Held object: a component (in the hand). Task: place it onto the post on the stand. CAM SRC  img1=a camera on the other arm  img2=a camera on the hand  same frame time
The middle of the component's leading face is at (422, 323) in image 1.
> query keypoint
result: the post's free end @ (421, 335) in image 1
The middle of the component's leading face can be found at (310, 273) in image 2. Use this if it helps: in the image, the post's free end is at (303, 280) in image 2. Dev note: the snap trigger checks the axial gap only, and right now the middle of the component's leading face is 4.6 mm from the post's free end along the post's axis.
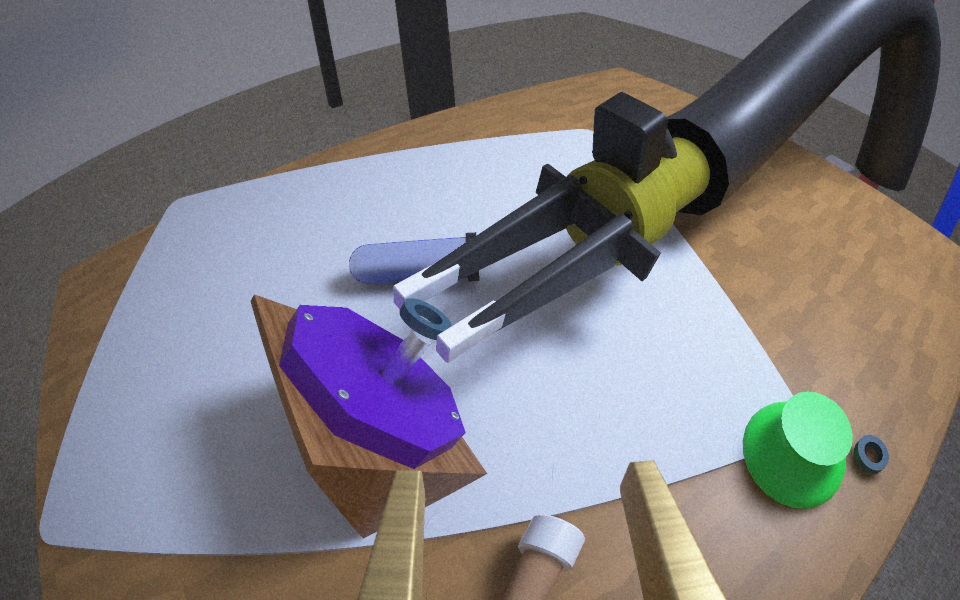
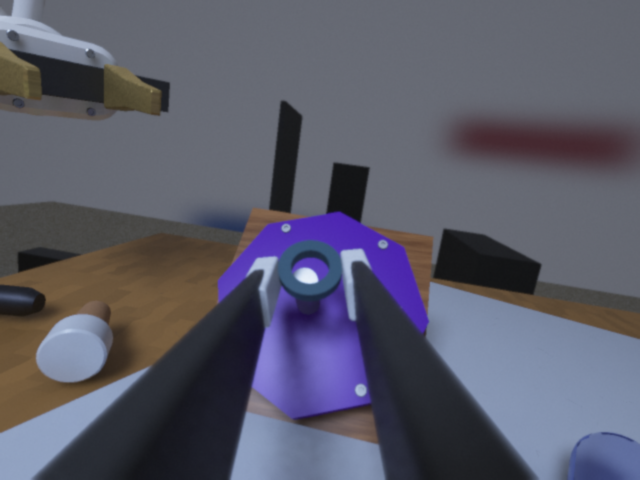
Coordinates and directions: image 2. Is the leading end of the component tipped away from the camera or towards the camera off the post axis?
towards
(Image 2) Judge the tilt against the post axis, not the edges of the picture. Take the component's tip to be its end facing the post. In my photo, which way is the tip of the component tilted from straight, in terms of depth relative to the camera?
Toward the camera
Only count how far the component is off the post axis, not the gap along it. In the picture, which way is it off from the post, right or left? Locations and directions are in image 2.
right
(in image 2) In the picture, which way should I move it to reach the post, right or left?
left
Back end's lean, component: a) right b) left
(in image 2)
a
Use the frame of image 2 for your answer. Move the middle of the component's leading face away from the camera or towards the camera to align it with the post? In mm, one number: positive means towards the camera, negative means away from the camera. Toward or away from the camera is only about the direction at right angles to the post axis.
0.4
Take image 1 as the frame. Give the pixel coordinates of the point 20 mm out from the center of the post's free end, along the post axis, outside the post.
(448, 301)
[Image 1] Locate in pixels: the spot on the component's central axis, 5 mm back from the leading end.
(428, 314)
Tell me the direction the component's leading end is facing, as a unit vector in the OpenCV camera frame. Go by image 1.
[-0.52, 0.80, 0.29]
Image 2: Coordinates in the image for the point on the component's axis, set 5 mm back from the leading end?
(310, 266)
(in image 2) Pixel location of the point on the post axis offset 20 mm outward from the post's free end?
(298, 257)
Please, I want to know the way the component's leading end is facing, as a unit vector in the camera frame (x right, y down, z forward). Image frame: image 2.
[0.00, 0.60, 0.80]
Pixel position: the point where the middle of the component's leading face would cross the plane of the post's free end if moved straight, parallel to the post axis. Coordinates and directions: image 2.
(311, 278)
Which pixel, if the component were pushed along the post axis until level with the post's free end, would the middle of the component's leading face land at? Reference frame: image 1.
(416, 331)
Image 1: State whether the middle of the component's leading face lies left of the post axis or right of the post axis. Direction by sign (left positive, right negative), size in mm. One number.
3.0
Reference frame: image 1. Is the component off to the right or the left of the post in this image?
The left
